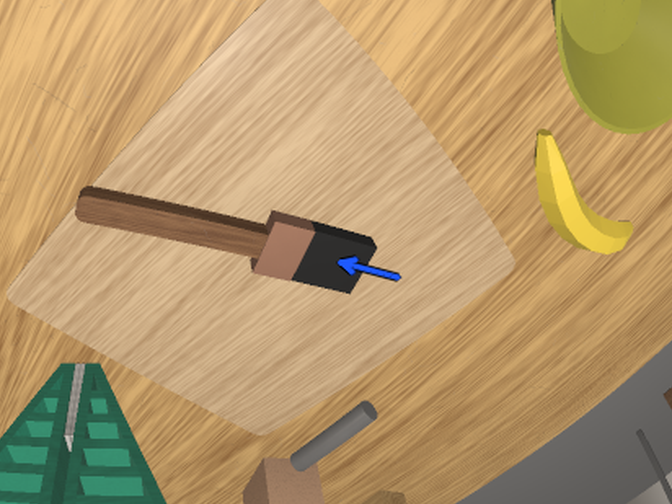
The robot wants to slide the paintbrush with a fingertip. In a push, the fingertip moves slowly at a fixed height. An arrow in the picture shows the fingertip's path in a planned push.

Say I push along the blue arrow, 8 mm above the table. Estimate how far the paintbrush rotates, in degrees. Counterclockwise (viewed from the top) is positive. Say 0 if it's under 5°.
0
